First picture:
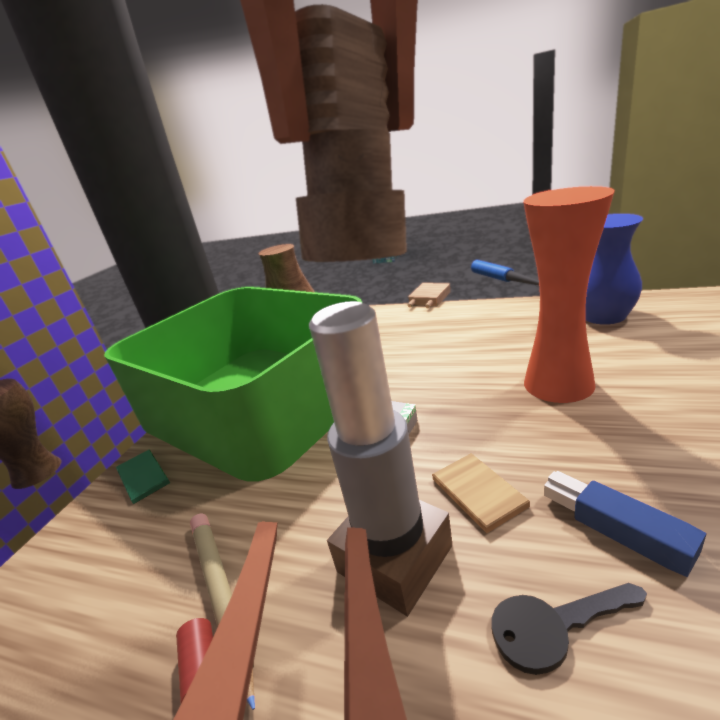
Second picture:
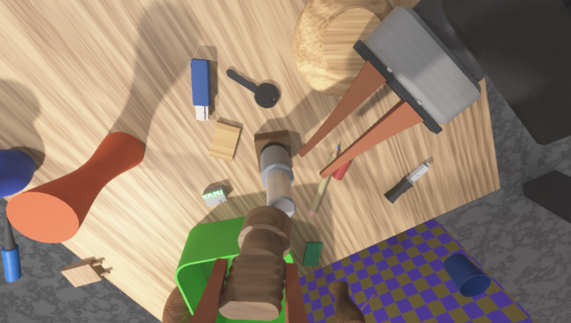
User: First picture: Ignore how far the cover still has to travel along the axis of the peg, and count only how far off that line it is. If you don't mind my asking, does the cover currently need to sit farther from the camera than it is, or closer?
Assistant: closer

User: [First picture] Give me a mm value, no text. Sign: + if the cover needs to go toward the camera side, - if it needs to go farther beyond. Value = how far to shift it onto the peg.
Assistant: 7.3

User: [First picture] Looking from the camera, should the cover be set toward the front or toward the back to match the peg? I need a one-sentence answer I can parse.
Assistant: It should be set toward the front.

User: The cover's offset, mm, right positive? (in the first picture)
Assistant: 7.4 mm

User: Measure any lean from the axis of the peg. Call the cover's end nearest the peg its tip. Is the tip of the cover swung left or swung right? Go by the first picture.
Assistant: It's swung left.

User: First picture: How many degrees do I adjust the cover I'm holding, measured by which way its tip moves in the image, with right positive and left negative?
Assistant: 7°

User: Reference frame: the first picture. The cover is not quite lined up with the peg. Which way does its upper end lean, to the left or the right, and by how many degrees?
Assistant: To the right, 7°

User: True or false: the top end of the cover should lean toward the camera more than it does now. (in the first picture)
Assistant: True

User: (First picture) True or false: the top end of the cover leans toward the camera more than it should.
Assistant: False
